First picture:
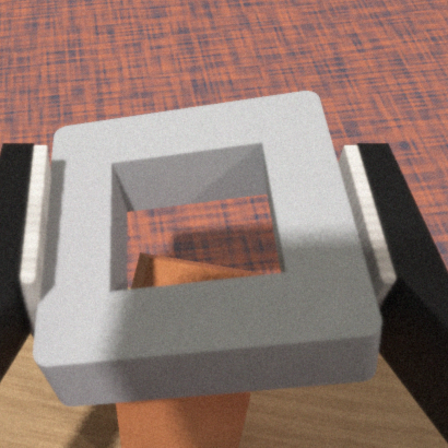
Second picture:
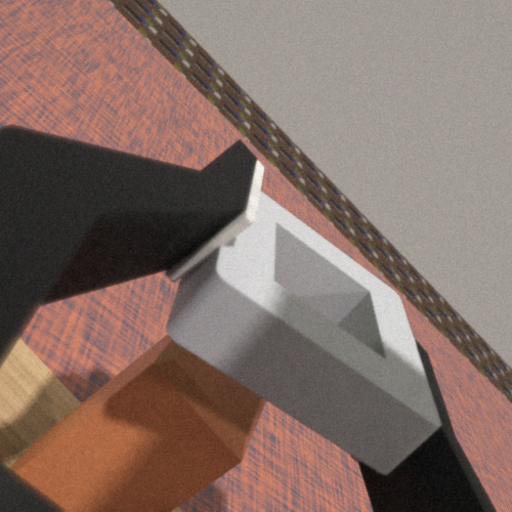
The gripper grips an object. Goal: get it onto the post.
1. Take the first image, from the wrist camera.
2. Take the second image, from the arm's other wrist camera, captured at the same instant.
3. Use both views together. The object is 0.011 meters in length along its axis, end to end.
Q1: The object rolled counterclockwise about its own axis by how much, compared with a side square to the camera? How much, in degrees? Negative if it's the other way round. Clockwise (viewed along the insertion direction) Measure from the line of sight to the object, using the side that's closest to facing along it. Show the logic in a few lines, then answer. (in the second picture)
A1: Across its leading end, its midline runs from (183, 267) to (372, 395)
Square to the camera, that would run from (196, 252) to (371, 419)
So it's rolled about 21° counterclockwise
Answer: +21
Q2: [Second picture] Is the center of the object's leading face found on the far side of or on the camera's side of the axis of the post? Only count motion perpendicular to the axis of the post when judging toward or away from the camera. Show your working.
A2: The second picture: leading end at (283, 334), post at (224, 374)
The first picture: leading end at (201, 261), post at (191, 311)
Let g be the gap along the axis, d the offset away from the second picture's camera, and s the offset downward in the second picture
s ≈ 0.5 mm
In the second picture it looks 10.9 mm out along the axis: 0.88 g + 0.48 d = 10.9
In the first picture it looks 6.8 mm out along the axis: 0.48 g + 0.83 d - 0.28 s = 6.8
Solving: g = 11.4 mm, d = 1.8 mm
Answer: far side
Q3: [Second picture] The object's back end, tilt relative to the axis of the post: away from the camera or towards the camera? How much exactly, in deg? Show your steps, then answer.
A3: If it were straight, the object would be seen about 67° from end-on
It's seen about 65° from end-on
Its back end leans 67 - 65 = 2° towards the camera, so its leading end points away from the camera
Answer: towards, 2°
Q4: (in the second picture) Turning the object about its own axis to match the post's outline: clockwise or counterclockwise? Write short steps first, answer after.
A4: Across its leading end, its midline runs from (183, 267) to (372, 395)
Matched to the post, that would run from (190, 256) to (373, 410)
So it's rolled about 13° counterclockwise
Answer: clockwise
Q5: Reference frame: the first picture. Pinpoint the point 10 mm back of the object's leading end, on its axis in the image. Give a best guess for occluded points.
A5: (191, 217)
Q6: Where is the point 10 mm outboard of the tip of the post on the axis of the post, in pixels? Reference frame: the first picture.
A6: (193, 275)
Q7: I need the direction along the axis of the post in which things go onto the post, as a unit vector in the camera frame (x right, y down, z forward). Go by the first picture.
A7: [0.05, 0.66, 0.75]
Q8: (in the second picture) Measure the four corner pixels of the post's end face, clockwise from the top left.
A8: (206, 319), (266, 387), (245, 437), (175, 360)
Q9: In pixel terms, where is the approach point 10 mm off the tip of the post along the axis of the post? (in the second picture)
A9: (270, 340)
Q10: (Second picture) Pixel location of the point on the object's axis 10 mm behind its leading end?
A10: (323, 290)
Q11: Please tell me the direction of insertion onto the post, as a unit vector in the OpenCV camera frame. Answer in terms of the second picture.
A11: [-0.75, 0.60, 0.28]
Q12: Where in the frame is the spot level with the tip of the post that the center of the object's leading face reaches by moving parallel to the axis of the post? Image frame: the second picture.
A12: (230, 374)
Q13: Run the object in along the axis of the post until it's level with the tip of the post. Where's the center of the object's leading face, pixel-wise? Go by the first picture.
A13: (198, 304)
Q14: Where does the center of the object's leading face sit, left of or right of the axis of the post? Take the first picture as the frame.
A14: right
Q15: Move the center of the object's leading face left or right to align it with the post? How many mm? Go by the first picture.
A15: left, 0.9 mm
